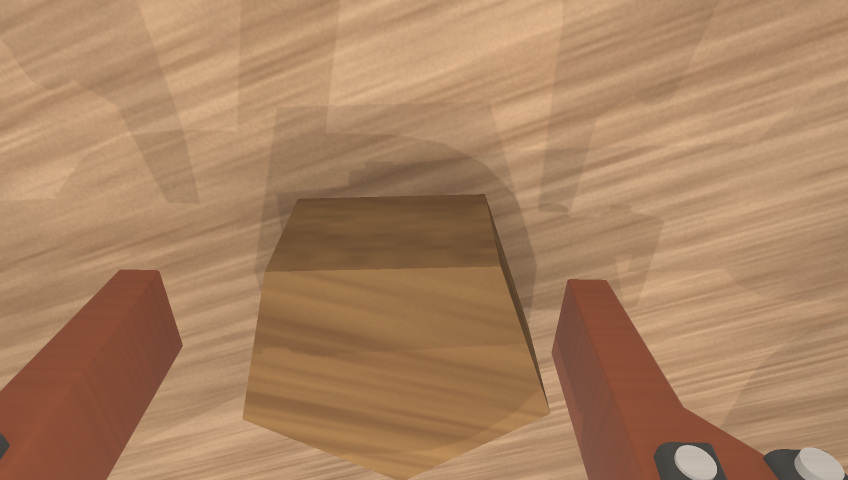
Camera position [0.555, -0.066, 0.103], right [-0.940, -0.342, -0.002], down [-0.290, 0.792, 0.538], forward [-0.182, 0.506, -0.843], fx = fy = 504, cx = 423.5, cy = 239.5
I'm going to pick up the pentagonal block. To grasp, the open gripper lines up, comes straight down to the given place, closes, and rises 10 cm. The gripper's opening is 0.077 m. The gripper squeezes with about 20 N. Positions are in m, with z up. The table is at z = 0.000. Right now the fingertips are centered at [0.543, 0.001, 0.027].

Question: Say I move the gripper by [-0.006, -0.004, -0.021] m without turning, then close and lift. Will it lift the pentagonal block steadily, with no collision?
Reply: Yes
